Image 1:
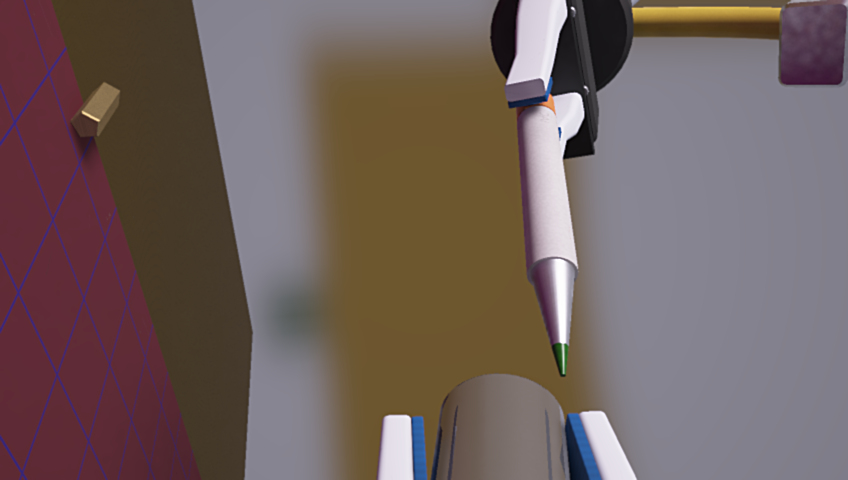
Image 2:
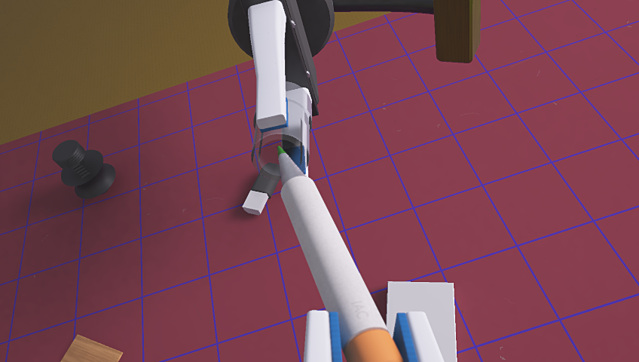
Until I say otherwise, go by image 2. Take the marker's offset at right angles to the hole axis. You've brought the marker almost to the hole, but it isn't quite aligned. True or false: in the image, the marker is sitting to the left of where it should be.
True
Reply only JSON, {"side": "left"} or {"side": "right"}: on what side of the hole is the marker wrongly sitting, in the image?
{"side": "left"}
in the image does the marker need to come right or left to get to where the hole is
right
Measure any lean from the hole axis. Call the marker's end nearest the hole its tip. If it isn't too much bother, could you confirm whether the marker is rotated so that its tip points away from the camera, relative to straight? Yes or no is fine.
Yes
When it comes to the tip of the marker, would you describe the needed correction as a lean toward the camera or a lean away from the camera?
Toward
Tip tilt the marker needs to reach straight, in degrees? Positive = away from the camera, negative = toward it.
-2°
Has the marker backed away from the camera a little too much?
No
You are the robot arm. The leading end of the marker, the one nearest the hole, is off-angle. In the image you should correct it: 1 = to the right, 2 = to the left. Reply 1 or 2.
1
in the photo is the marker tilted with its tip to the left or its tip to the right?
left
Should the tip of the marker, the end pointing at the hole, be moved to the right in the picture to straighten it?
Yes
